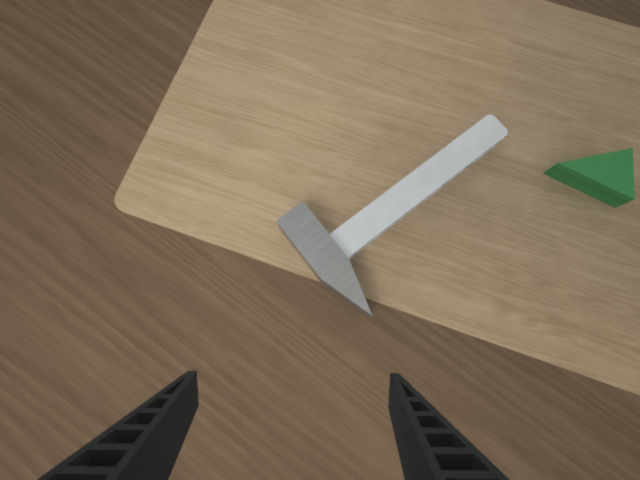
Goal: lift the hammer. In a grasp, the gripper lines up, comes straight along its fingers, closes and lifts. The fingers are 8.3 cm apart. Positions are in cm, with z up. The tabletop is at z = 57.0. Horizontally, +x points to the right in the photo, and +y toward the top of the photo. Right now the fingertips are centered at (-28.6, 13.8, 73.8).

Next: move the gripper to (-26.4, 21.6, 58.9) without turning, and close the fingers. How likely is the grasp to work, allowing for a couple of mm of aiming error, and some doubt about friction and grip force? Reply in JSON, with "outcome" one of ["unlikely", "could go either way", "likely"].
{"outcome": "likely"}

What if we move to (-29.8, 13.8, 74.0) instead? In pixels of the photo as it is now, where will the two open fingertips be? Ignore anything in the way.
(168, 388) and (362, 391)

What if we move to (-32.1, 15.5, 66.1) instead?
(182, 341) and (312, 342)
